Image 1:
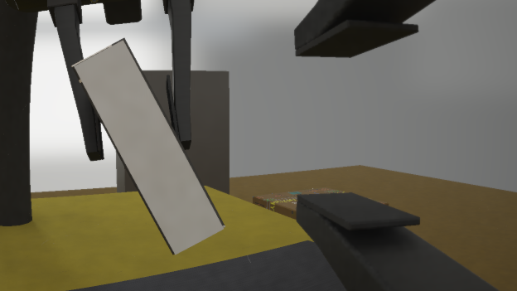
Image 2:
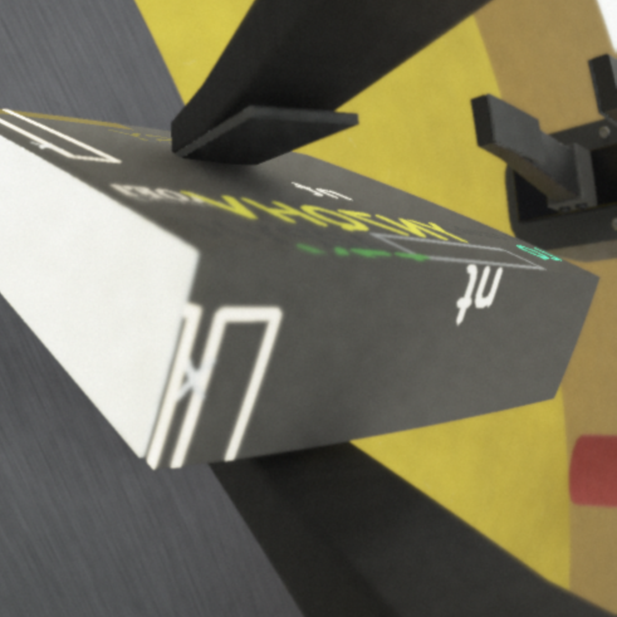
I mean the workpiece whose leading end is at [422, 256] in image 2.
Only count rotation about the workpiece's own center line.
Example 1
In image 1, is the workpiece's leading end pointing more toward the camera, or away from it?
Toward

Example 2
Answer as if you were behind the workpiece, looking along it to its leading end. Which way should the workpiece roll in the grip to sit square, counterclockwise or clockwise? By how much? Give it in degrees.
Counterclockwise, 21 deg
